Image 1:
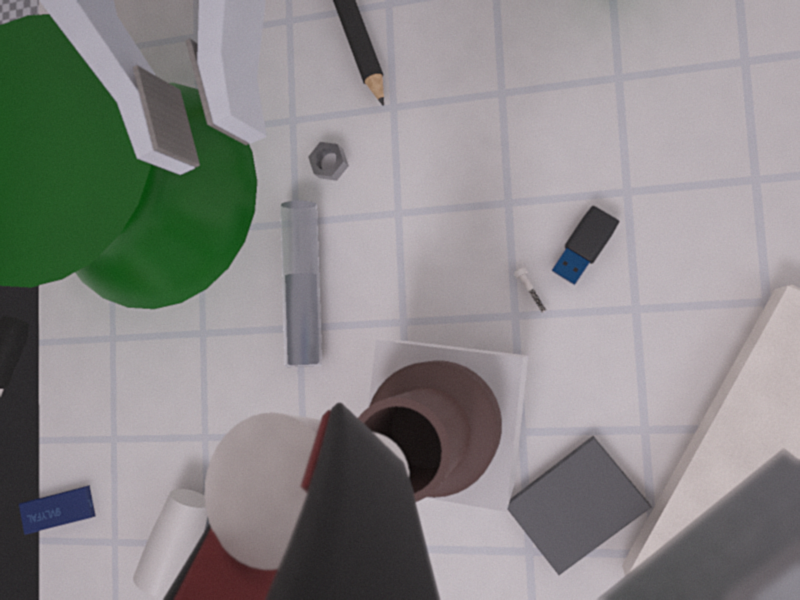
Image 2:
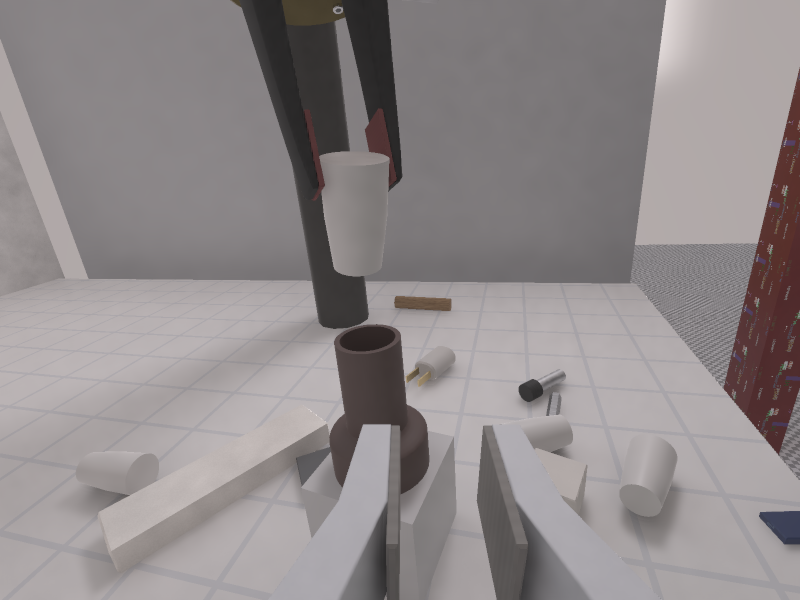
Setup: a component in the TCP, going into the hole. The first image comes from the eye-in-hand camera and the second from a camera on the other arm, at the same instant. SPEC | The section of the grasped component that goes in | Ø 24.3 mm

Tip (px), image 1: (368, 476)
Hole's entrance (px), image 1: (398, 450)
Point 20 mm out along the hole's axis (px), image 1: (379, 463)
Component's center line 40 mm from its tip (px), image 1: (276, 487)
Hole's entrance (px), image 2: (367, 338)
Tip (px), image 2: (357, 265)
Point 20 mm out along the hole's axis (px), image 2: (362, 295)
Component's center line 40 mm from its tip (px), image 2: (354, 166)
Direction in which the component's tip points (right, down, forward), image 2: [-0.02, 0.86, 0.50]
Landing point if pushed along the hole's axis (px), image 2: (366, 337)
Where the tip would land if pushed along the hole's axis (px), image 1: (400, 453)
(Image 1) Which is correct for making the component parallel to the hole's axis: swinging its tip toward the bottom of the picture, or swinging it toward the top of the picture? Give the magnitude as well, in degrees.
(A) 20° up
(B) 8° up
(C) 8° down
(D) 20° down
B
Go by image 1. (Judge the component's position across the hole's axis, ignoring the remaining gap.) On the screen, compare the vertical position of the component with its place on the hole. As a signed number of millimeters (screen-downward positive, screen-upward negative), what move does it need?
-0.8 mm
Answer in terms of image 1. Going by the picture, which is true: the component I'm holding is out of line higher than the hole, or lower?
lower
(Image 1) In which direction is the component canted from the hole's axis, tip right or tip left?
Right
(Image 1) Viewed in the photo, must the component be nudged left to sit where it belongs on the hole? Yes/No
Yes
